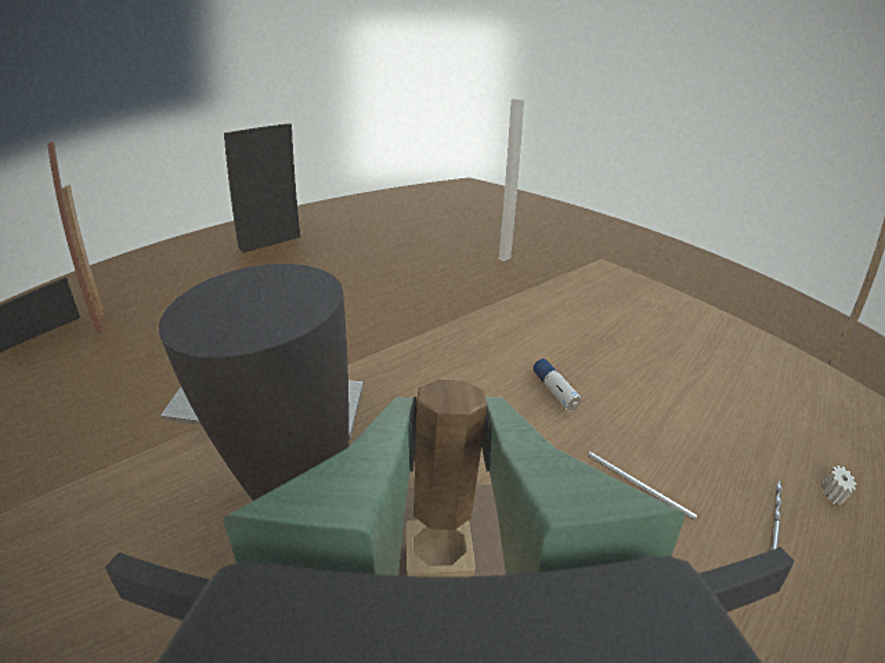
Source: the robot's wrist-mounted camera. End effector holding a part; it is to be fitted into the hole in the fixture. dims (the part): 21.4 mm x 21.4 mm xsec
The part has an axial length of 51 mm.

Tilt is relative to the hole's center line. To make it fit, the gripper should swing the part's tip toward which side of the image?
Right
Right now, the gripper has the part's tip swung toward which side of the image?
Left
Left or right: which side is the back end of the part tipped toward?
Right
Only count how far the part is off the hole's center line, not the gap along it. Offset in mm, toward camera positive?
2 mm
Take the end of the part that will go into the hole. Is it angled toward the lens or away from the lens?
Toward the lens
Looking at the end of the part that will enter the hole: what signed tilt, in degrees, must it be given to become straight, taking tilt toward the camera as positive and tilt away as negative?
-6°
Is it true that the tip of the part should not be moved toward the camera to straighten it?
Yes
